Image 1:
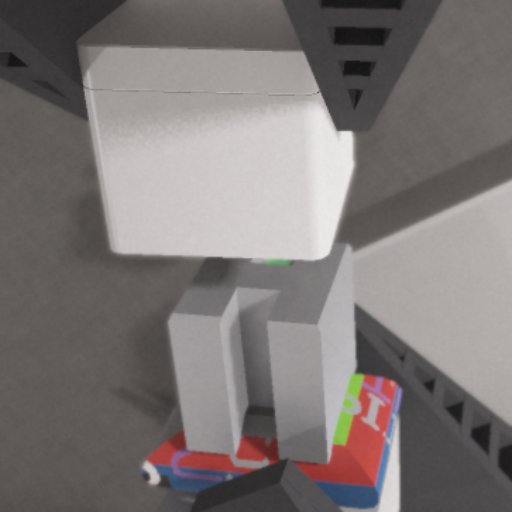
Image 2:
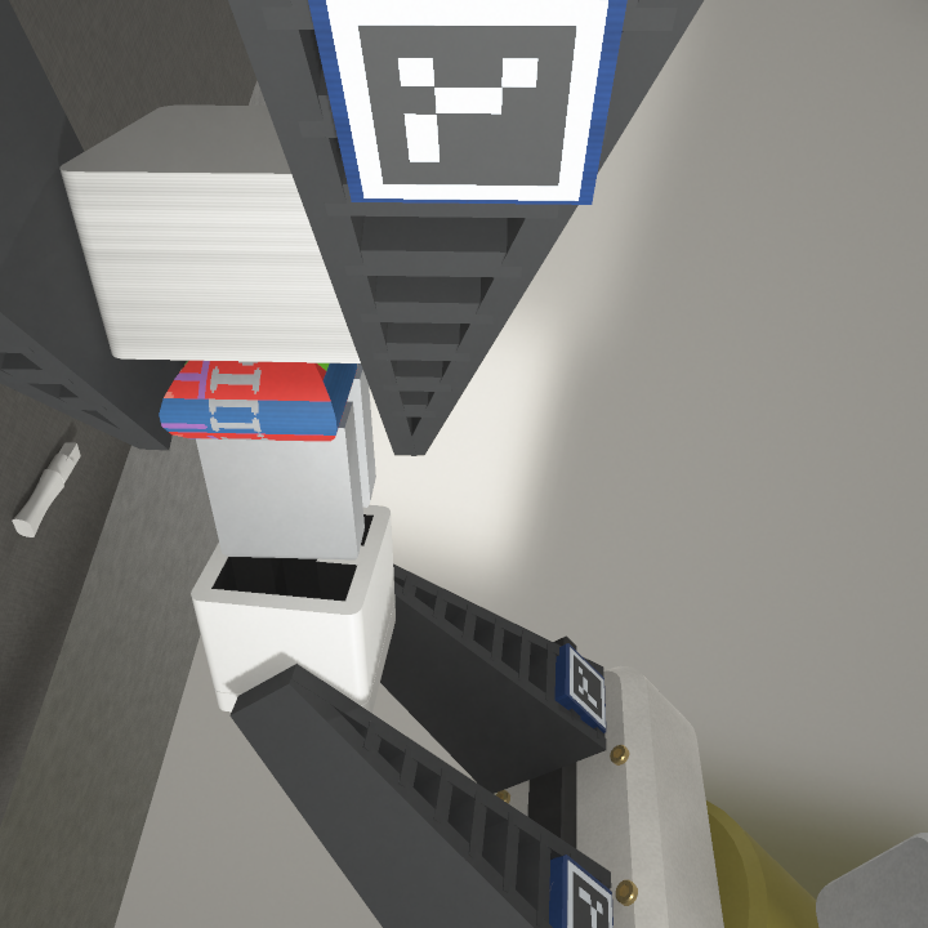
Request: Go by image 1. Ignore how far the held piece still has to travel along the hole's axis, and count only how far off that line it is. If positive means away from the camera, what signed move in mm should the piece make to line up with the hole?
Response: +4.2 mm

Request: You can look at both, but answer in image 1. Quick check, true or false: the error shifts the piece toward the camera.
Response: True

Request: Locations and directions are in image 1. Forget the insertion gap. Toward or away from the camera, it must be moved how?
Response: Away from the camera

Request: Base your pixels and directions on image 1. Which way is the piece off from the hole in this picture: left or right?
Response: right

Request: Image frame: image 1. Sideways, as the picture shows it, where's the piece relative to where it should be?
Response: Too far right

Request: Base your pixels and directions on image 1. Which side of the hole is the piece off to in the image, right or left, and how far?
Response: Right, 2.4 mm
